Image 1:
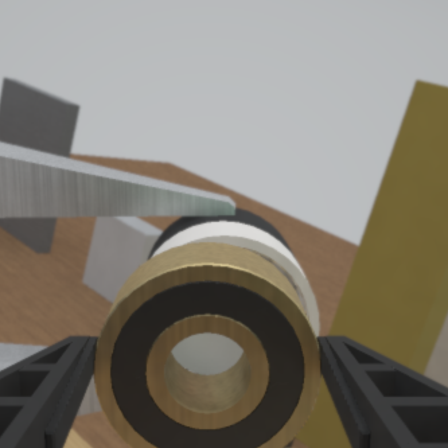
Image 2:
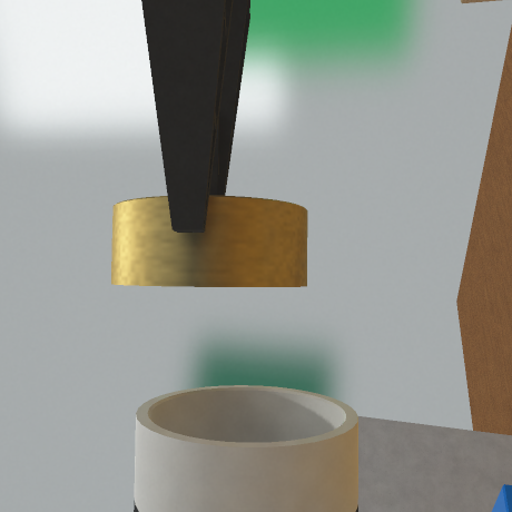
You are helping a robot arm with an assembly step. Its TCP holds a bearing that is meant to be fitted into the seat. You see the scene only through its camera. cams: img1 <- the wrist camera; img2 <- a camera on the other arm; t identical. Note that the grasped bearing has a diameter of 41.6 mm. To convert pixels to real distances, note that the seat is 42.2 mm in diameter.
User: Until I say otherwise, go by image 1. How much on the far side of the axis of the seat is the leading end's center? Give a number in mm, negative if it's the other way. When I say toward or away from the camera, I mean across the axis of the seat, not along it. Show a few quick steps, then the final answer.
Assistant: Image 1: leading end at (207, 339), seat at (224, 328)
Image 2: leading end at (210, 284), seat at (246, 409)
Let g be the gap along the axis, d the offset away from image 1's camera, and s the offset to the right in image 1
s ≈ -3.9 mm
In image 1 it looks 2.1 mm out along the axis: 0.36 g + 0.93 d + 0.03 s = 2.1
In image 2 it looks 25.6 mm out along the axis: 0.97 g + 0.01 d + 0.26 s = 25.6
Solving: g = 27.5 mm, d = -8.3 mm
=> -8.3
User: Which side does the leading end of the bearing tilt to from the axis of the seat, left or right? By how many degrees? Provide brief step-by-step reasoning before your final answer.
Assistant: Leading end at (207, 339)
10 mm back along its center line: (207, 359)
If it were straight, that would be at (207, 359)
The difference has a component of 0.1 px right
At about 5.23 px/mm, that's 0.1 / 5.23 = 0.0 mm
Its back end leans asin(0.0 / 10) = 0° that way
=> 0 degrees
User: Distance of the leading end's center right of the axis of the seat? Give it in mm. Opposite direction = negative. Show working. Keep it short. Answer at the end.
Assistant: Leading end at (207, 339), seat at (224, 328)
Gap along the axis ≈ 27.6 mm
Pushed straight in, it lands at (207, 297)
Its miss has a component of 15.5 px left
Scale that way ≈ 3.98 px/mm
Offset = 15.5 / 3.98 = 3.9 mm
=> -3.9
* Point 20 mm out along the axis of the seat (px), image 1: (226, 361)
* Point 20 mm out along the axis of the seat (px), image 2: (247, 319)
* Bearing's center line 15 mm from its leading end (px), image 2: (211, 215)
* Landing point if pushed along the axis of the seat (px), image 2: (208, 414)
